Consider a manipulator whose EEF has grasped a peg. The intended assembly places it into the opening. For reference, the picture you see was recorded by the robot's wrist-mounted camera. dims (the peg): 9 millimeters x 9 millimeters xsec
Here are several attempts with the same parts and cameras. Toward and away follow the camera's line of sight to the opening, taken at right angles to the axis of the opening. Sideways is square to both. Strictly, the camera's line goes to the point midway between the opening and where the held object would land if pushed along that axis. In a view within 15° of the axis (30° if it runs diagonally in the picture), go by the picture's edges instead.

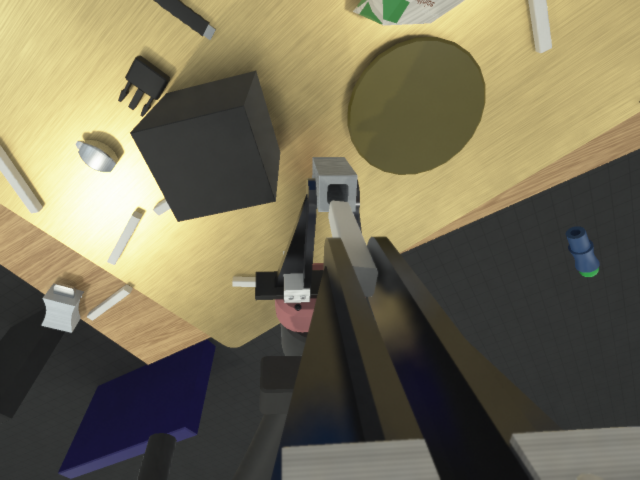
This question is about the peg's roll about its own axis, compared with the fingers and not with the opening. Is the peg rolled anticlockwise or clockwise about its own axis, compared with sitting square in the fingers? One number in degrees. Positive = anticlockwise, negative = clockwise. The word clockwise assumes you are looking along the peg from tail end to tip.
-6
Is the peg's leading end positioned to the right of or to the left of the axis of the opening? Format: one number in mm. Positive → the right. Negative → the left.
-2.6
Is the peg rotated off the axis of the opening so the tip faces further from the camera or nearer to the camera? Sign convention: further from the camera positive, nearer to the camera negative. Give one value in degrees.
+5

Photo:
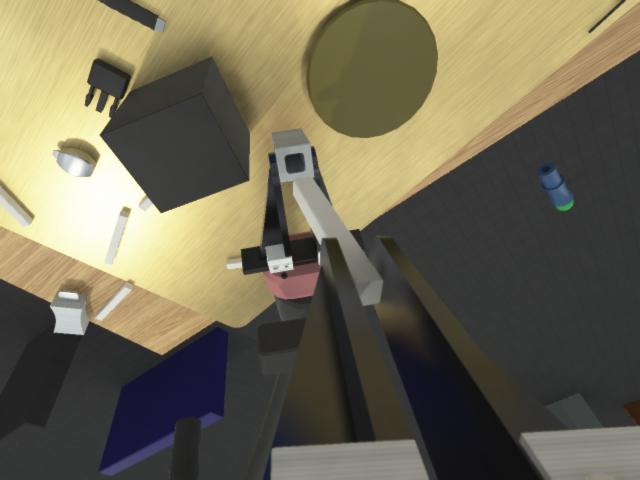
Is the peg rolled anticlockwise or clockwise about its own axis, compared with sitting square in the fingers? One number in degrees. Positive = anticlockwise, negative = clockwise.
-1
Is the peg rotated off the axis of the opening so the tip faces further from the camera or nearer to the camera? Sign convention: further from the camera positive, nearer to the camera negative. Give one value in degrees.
-9

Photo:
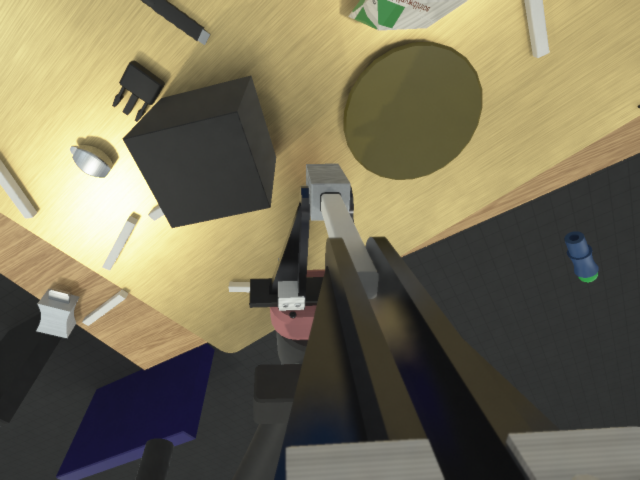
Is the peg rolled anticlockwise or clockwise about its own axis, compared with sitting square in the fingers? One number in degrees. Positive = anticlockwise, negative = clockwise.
0
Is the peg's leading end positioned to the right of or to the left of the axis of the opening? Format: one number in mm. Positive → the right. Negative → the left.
0.0
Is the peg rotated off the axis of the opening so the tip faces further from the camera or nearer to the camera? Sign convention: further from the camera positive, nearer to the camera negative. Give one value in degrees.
0

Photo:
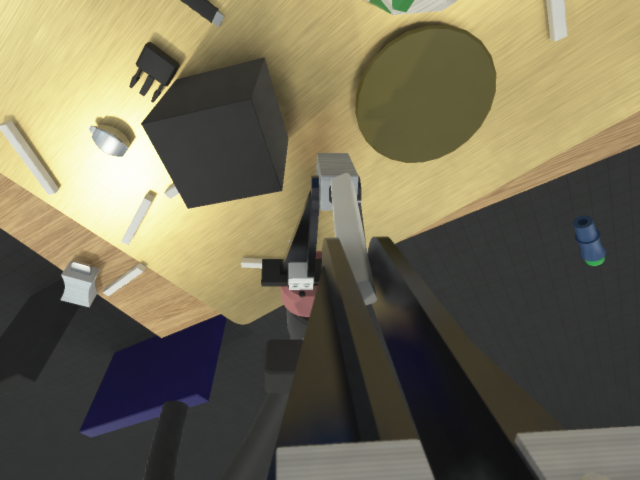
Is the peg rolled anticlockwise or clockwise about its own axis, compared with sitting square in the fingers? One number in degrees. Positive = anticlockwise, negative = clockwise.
+25
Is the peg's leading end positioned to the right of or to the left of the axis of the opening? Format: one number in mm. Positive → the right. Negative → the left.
+2.7
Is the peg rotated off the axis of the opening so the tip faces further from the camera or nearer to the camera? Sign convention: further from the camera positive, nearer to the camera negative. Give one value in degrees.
-4

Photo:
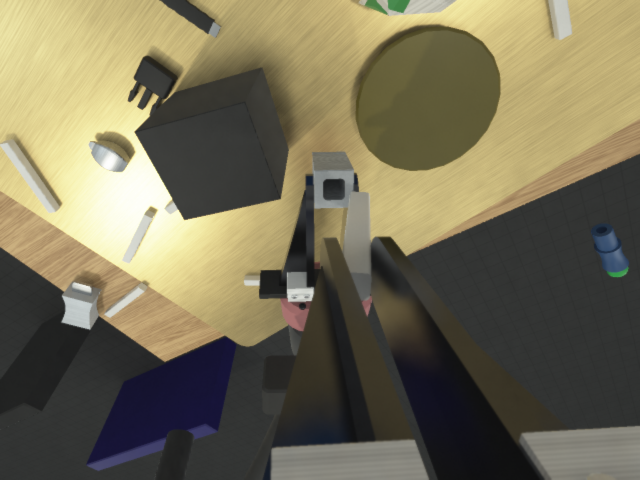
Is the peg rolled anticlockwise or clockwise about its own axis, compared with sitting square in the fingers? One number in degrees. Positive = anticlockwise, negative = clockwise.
0
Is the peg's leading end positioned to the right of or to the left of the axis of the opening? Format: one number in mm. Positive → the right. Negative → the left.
+9.1

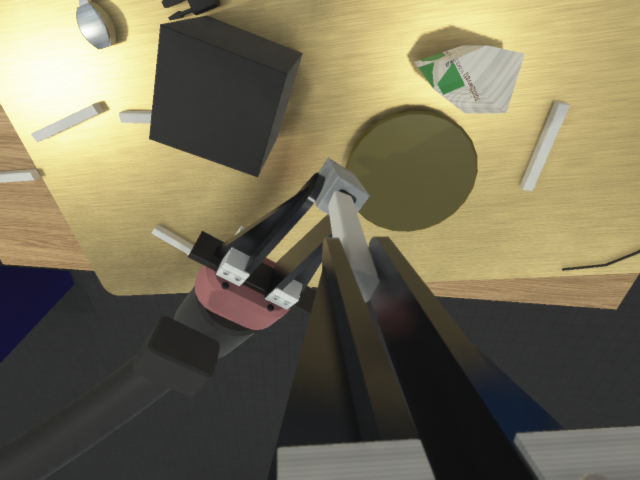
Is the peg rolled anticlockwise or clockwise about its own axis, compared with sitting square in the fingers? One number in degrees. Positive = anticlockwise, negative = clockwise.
-21
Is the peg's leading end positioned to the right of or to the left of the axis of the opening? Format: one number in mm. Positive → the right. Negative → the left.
-1.4
